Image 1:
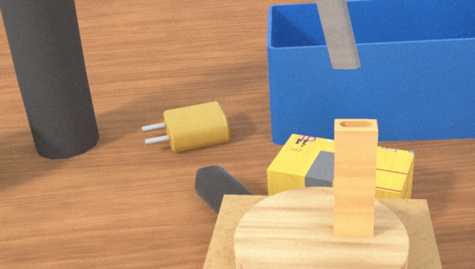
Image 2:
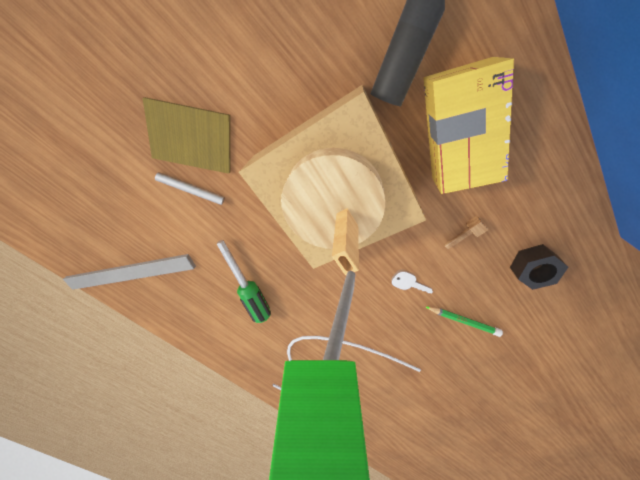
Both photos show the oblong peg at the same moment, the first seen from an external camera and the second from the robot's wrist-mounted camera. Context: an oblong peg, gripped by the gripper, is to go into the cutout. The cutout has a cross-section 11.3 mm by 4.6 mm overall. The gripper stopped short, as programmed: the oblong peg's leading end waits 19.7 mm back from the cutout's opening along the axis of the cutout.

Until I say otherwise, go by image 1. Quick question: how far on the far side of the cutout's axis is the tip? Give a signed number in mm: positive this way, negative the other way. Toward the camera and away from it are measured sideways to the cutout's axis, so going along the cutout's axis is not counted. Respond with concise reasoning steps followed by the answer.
Image 1: tip at [346, 66], cutout at [355, 124]
Image 2: tip at [350, 280], cutout at [345, 263]
Let g be the gap along the axis, d the offset away from image 1's camera, and s the offset to the right in image 1
s ≈ -3.7 mm
In image 1 it looks 19.7 mm out along the axis: 0.88 g + 0.48 d = 19.7
In image 2 it looks 2.5 mm across the axis (right is positive): 0.87 d + 0.49 s = 2.5
Solving: g = 19.7 mm, d = 5.0 mm
Answer: 5.0

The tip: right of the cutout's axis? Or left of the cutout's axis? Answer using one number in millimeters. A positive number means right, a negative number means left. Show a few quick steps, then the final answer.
Tip at [346, 66], cutout at [355, 124]
Gap along the axis ≈ 19.7 mm
Pushed straight in, it lands at [345, 117]
Its miss has a component of 10.6 px left
Scale that way ≈ 2.87 px/mm
Offset = 10.6 / 2.87 = 3.7 mm
Answer: -3.7

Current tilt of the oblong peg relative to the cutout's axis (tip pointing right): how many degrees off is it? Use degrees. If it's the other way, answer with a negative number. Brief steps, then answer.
Tip at [346, 66]
20 mm back along its center line: [333, 11]
If it were straight, that would be at [347, 9]
The difference has a component of 14.0 px left
At about 3.1 px/mm, that's 14.0 / 3.1 = 4.5 mm
Its rear end leans asin(4.5 / 20) = 13° that way, so its tip points right
Answer: 13

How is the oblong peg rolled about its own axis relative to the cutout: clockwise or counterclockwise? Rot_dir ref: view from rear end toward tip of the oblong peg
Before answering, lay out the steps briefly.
Across its tip, its midline runs from [333, 66] to [359, 66]
Matched to the cutout, that would run from [331, 69] to [361, 62]
So it's rolled about 33° clockwise
Answer: Clockwise
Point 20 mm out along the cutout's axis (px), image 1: [357, 71]
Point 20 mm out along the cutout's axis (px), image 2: [344, 290]
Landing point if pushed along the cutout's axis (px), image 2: [350, 255]
